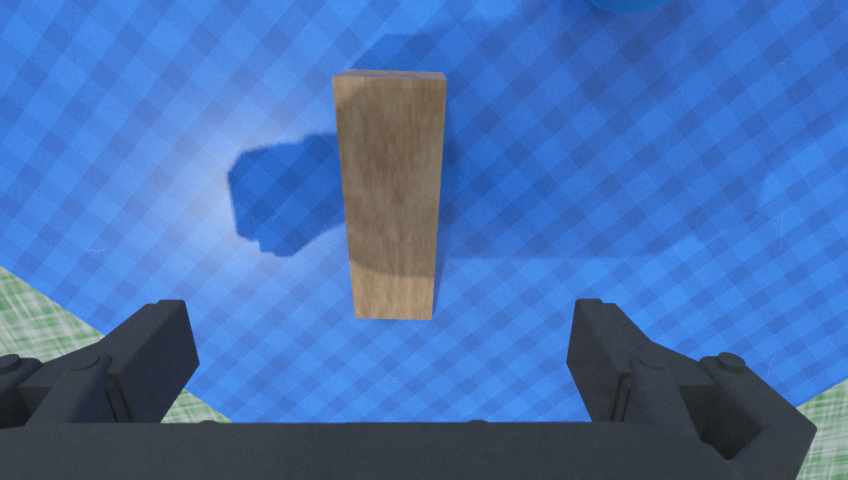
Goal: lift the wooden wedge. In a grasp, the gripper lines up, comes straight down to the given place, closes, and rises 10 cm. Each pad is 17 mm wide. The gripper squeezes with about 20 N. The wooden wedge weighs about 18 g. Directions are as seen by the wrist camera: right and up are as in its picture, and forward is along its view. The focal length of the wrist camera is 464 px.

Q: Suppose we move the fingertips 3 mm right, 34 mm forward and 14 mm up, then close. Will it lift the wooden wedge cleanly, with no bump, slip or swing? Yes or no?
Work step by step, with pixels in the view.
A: Open fingertips: (254, 269) and (546, 269)
Their height above the table: 3 mm
Way in: clear.
The fingers overlap it by 8 mm from their tips.
Width at the pads: 25 mm
Once gripped, the pads press on it head-on.
Weight: about 18 g
Center of mass: (393, 181), 31 mm horizontally from the middle of where it's gripped
The pads can hold that.
Answer: Yes

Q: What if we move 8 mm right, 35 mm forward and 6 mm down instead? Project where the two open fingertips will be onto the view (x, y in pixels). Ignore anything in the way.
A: (273, 330) and (562, 329)

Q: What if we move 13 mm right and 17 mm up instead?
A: (244, 266) and (620, 266)

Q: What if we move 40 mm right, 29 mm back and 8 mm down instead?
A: (328, 408) and (829, 406)

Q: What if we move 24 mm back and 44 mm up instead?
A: (132, 136) and (608, 136)
